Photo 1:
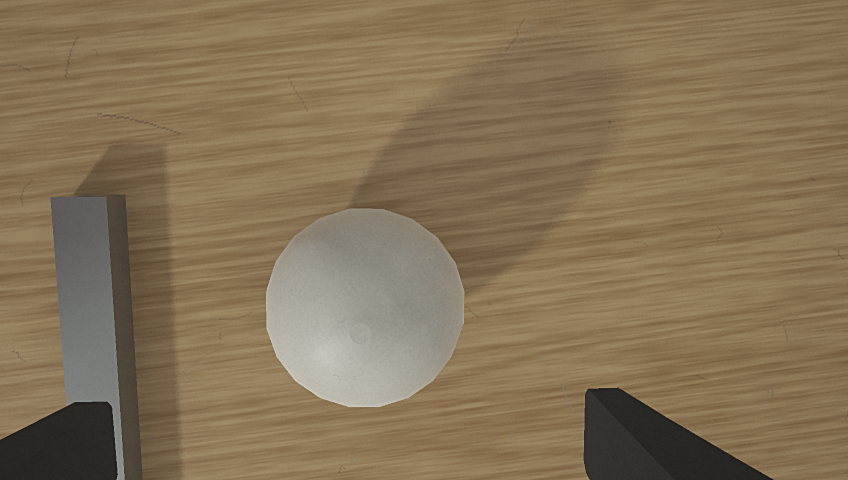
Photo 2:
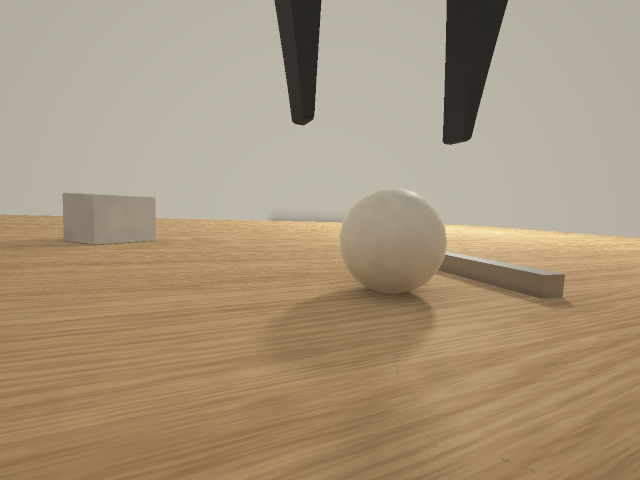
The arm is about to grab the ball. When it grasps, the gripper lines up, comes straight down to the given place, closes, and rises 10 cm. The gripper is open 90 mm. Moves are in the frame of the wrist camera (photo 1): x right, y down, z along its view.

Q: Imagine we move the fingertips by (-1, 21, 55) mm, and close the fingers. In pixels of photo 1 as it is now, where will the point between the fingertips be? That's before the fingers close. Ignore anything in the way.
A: (372, 448)

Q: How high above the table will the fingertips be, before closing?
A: 33 mm

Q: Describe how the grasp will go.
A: The fingers miss it, and close on air.
